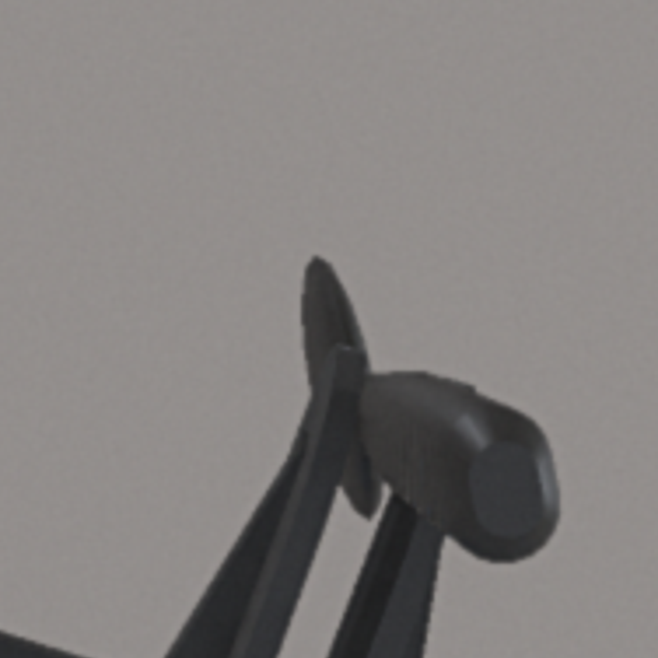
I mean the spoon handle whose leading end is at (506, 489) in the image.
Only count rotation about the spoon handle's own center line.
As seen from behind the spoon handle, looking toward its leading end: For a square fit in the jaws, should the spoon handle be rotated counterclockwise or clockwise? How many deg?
Counterclockwise, 28°
